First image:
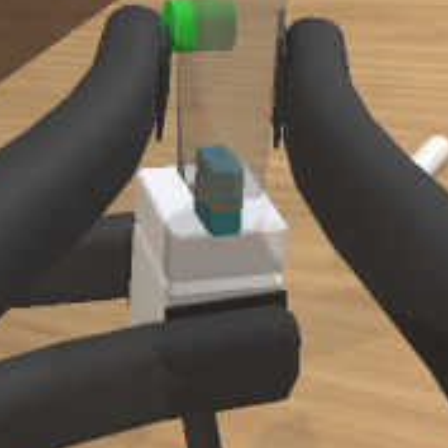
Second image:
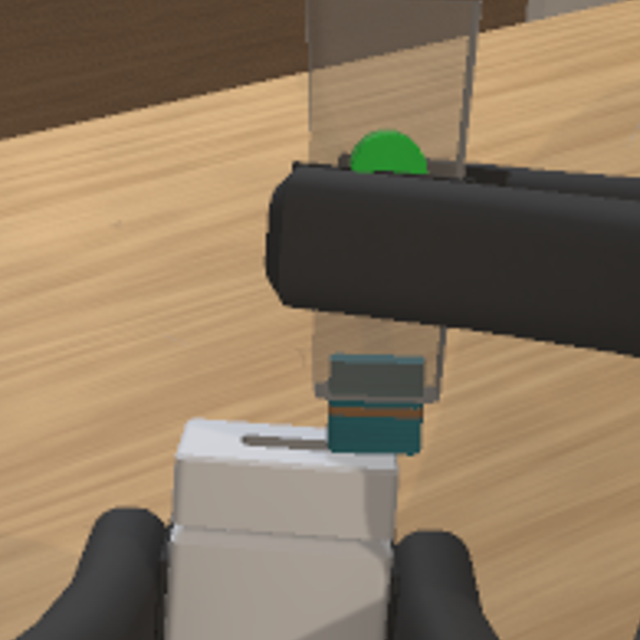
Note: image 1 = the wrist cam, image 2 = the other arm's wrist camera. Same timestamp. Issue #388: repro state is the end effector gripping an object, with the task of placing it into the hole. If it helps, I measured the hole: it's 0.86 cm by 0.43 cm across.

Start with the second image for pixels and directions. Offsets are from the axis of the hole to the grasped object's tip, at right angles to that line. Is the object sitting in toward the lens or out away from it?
in

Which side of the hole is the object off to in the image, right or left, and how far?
Right, 8 mm

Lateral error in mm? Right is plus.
8 mm

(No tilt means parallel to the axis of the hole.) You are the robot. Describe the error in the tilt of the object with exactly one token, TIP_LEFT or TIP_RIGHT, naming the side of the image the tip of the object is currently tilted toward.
TIP_RIGHT

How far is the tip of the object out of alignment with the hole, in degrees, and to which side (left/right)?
2 degrees, right

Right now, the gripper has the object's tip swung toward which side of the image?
Right
